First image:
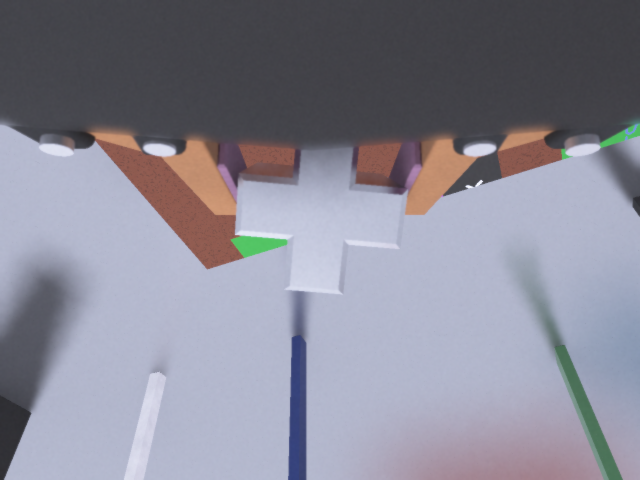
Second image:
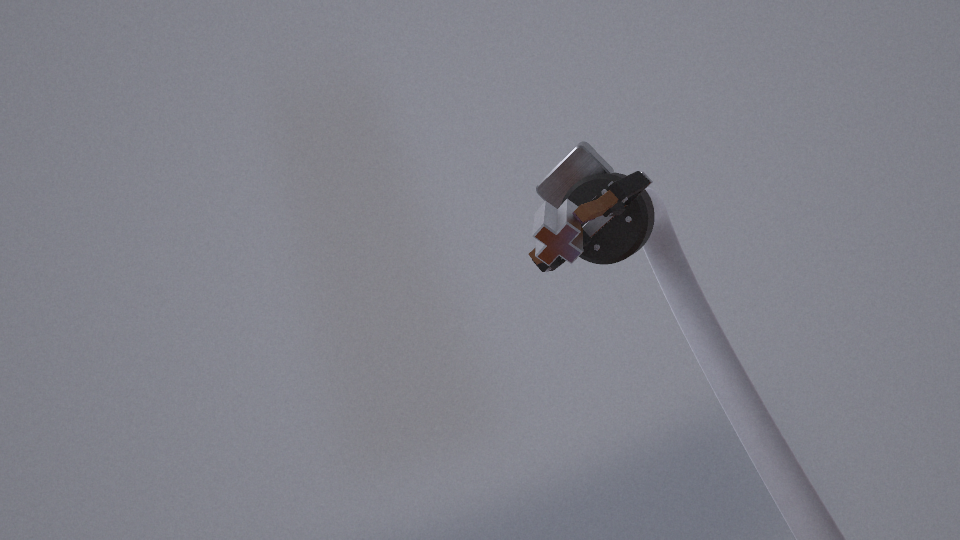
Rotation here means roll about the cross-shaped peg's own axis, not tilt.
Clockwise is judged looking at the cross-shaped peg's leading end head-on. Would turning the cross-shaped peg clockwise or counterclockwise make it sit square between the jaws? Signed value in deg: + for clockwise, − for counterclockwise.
5
